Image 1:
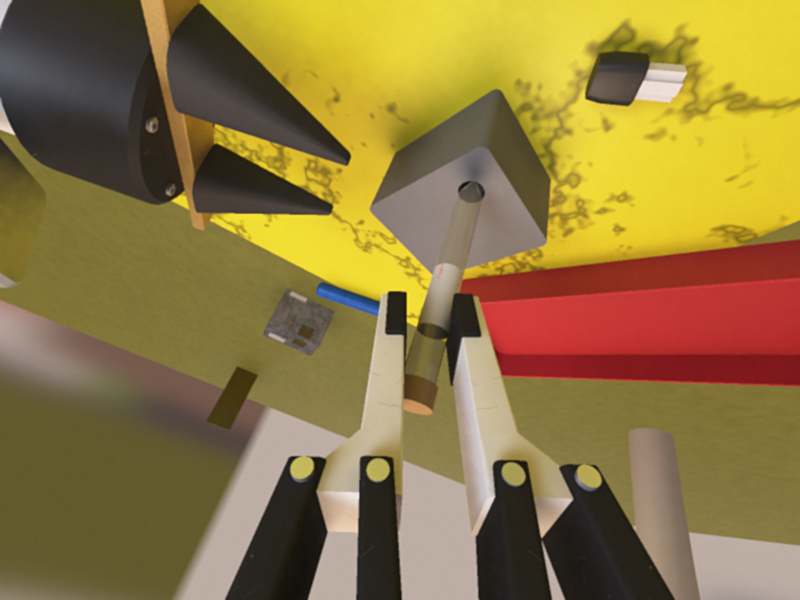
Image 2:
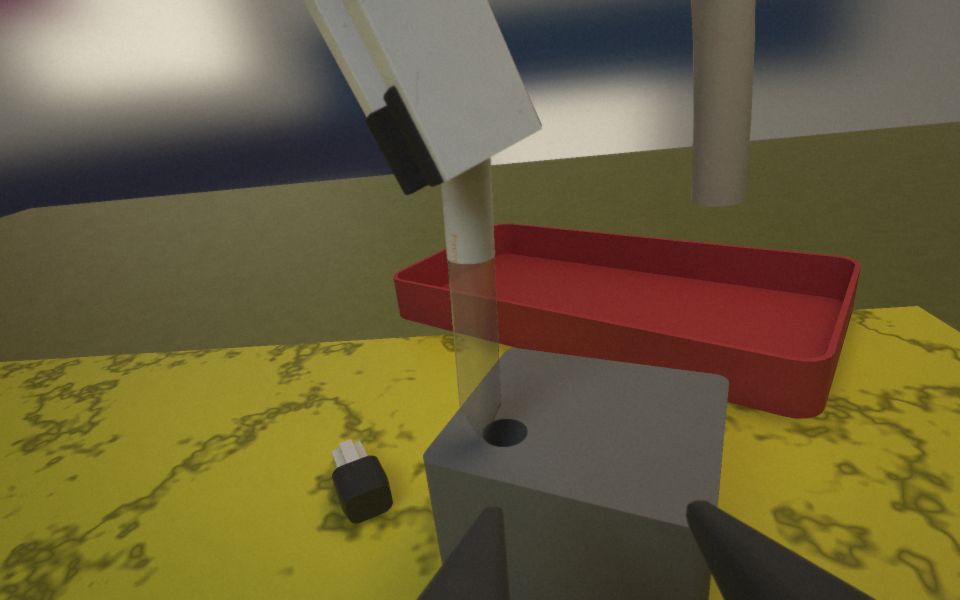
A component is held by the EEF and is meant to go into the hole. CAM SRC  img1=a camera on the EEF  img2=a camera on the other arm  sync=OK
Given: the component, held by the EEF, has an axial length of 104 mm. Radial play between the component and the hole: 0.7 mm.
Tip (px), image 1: (473, 183)
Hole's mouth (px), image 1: (471, 192)
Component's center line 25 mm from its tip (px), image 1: (462, 223)
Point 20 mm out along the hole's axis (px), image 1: (463, 221)
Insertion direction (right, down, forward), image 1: [0.27, -0.80, 0.53]
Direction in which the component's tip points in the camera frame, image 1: [0.29, -0.82, 0.49]
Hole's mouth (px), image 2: (505, 432)
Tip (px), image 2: (482, 433)
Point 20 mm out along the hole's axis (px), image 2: (498, 370)
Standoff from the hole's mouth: 2.0 mm
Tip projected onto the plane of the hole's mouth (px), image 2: (482, 439)
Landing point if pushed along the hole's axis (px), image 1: (474, 180)
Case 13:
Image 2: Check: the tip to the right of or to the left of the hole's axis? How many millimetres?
6.3 mm left
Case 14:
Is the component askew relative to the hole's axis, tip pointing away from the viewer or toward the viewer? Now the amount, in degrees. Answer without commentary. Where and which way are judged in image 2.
0°
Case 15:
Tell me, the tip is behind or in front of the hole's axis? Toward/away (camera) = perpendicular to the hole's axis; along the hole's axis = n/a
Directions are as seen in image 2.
In front
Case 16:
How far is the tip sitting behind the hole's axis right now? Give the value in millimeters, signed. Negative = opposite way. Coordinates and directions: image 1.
-6.7
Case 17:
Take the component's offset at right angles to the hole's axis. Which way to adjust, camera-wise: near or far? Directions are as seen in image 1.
Far.
